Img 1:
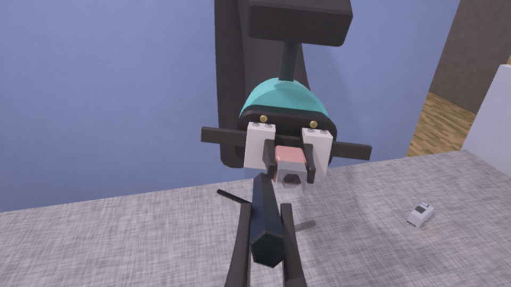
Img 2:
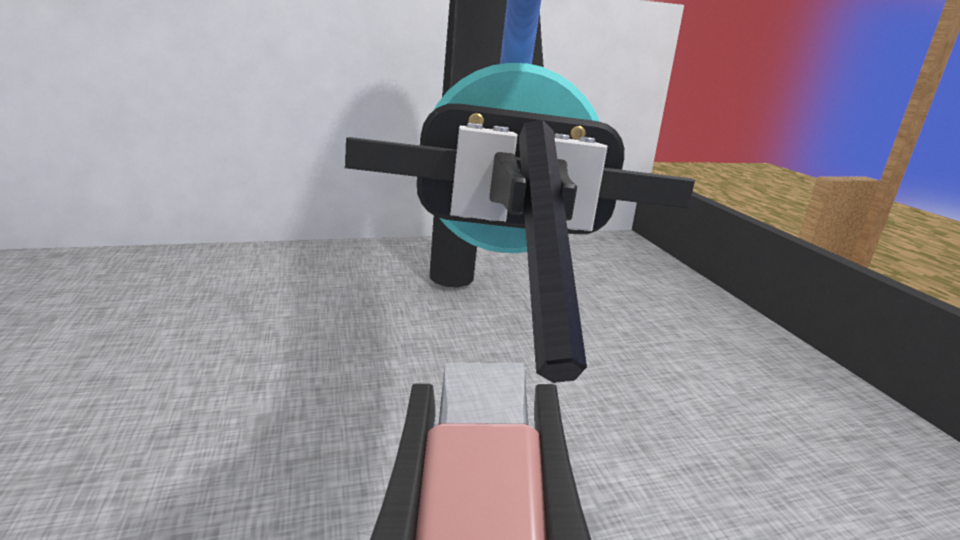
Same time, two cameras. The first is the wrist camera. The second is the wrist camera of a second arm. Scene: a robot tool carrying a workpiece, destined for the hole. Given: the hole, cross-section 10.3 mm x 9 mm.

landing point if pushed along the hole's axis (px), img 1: [263, 178]
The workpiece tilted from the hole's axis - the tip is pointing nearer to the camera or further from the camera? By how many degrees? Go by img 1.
further, 12.2 deg
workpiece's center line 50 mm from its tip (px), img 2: [542, 190]
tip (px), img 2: [561, 373]
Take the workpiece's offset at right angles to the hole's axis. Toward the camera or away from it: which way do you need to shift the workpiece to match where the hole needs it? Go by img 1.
Away
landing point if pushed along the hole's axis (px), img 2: [563, 386]
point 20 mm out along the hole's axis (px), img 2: [486, 312]
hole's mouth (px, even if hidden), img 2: [484, 387]
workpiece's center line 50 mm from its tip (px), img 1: [266, 216]
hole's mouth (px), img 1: [291, 182]
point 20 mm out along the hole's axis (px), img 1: [294, 202]
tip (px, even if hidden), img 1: [262, 181]
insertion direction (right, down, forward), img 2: [-0.01, 0.61, -0.79]
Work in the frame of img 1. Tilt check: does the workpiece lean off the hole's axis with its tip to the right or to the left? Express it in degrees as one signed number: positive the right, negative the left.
-3.2
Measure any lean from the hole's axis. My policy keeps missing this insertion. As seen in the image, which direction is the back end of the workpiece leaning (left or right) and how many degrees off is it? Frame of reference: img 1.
Right, 3.2 degrees
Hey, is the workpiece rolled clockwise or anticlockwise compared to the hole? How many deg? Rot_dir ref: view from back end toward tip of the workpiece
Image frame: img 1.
clockwise, 12.4 deg
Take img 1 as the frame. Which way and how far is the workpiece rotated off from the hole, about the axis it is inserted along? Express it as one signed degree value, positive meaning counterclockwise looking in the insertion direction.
-12.4°
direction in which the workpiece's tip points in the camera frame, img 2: [0.01, 0.77, -0.64]
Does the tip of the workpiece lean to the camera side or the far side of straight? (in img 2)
It leans to the far side, by 12.6°.
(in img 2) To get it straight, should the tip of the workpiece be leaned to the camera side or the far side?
Lean it 12.6° to the camera side.
